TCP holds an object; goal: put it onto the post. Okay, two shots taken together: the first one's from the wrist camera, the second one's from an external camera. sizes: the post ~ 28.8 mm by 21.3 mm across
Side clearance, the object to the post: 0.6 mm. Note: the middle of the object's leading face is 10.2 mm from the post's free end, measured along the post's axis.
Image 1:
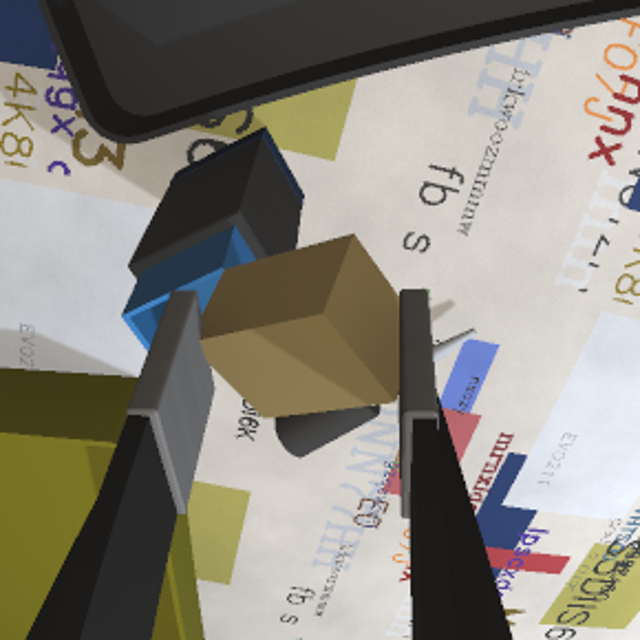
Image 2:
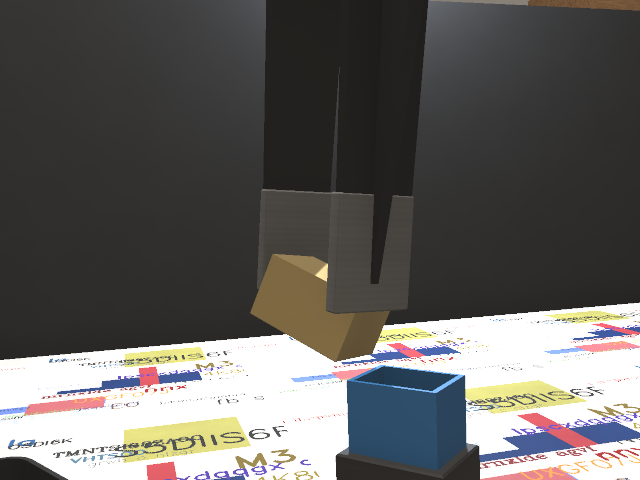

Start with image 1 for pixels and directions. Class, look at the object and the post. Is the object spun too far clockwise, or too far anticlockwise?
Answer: anticlockwise

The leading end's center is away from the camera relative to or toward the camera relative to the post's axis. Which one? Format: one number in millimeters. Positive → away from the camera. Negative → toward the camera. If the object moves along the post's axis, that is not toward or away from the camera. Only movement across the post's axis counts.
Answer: -21.3

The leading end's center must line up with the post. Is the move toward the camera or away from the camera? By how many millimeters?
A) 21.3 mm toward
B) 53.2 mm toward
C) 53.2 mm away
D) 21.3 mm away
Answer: D

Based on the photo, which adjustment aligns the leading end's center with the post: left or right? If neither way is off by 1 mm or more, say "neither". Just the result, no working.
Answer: left

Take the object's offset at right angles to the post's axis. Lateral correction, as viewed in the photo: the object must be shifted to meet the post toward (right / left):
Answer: Left

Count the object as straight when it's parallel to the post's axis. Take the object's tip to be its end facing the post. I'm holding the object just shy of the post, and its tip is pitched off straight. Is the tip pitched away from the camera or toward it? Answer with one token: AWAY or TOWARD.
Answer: TOWARD

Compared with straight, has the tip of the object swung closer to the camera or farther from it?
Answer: closer

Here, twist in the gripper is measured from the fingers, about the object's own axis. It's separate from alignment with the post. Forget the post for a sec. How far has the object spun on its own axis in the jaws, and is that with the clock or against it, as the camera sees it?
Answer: 30 degrees against the clock
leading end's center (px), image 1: (320, 294)
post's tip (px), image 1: (194, 327)
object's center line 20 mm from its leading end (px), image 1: (290, 369)
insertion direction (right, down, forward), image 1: [-0.04, -0.55, 0.83]
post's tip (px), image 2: (406, 377)
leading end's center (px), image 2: (311, 334)
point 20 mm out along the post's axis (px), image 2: (404, 311)
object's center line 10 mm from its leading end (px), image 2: (323, 306)
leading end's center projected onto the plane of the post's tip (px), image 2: (313, 365)
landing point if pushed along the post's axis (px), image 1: (321, 270)
